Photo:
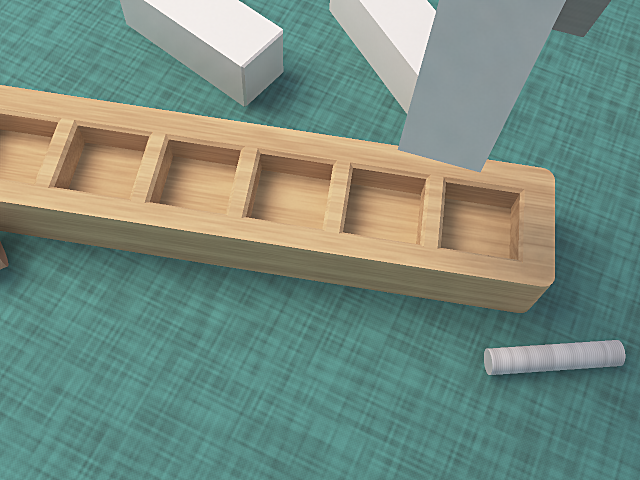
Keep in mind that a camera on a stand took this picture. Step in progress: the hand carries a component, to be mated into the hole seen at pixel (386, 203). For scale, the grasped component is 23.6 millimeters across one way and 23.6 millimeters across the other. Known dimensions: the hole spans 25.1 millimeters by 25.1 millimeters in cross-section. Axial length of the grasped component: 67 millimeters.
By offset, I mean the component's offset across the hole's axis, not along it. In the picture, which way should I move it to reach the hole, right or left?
left

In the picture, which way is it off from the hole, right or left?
right

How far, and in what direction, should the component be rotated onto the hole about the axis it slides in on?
8 degrees counterclockwise

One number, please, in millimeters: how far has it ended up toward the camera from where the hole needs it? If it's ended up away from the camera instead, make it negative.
-7.4 mm

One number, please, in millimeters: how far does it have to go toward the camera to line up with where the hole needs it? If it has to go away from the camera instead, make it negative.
+7.4 mm

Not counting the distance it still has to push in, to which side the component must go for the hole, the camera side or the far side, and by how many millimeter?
To the camera side, 7.4 mm.
